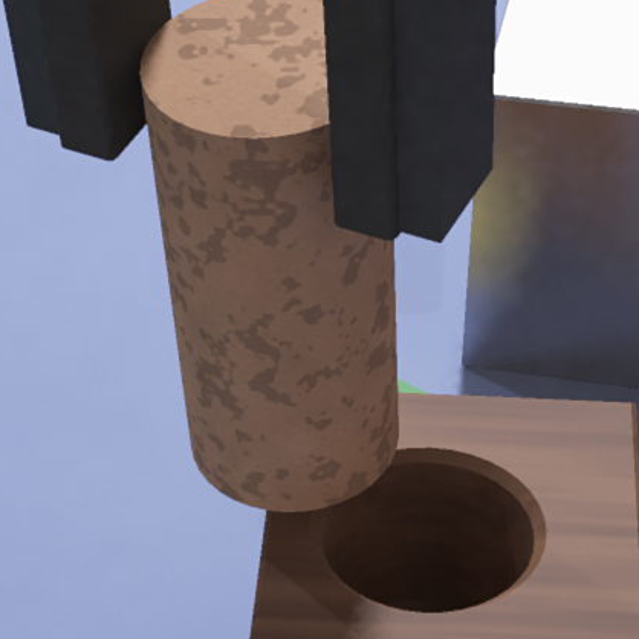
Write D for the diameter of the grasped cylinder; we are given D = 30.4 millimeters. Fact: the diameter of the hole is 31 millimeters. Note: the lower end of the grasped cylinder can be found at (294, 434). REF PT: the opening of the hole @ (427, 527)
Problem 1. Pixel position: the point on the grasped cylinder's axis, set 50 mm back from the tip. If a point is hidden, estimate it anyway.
(272, 160)

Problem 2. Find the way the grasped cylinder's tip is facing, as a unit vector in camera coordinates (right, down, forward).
[0.08, 0.65, 0.75]

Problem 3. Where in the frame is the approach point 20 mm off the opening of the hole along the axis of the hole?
(433, 423)

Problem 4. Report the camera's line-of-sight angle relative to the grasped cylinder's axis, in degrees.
44°

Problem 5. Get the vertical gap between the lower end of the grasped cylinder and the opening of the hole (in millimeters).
8.5 mm

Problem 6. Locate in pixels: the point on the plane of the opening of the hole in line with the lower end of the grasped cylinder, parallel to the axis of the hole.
(294, 477)

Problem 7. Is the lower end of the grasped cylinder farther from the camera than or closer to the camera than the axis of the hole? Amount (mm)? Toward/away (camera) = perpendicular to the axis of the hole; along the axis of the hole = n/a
Farther, 9.9 mm

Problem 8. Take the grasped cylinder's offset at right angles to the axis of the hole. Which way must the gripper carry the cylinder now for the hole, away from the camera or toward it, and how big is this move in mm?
Toward the camera, 9.9 mm.

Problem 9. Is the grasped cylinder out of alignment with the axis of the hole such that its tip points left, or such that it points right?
Right

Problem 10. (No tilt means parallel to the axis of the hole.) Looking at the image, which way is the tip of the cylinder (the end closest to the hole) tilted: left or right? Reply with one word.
right

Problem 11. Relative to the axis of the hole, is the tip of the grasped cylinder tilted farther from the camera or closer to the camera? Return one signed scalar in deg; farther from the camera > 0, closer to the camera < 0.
4

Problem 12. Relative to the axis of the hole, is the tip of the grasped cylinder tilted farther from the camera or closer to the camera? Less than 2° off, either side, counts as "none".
Farther

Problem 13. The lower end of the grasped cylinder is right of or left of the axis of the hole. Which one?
Left

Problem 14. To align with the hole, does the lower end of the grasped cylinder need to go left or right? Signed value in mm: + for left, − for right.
-19.6
